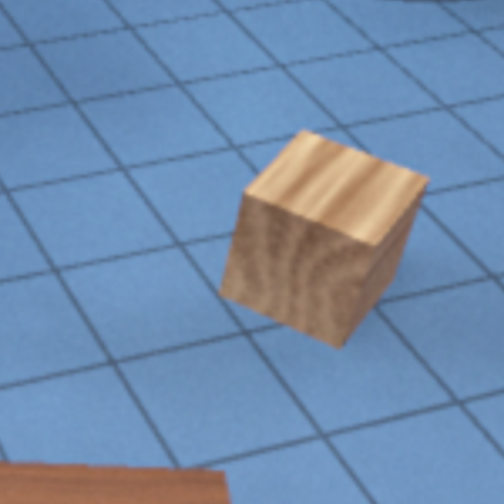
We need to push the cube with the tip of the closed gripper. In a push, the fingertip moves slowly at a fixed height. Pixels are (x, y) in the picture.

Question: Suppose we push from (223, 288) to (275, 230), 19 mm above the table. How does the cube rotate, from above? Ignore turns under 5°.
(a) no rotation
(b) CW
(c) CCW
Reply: b
